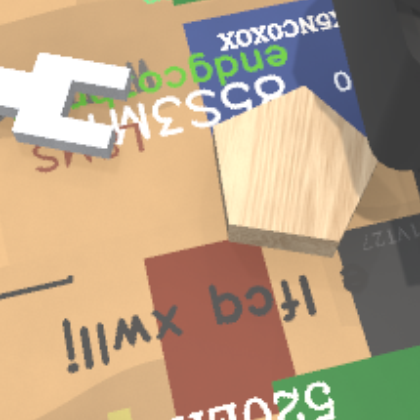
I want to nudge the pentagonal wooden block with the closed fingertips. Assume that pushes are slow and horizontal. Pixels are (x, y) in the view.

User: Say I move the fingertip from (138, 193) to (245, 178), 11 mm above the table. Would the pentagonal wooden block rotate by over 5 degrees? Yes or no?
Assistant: No
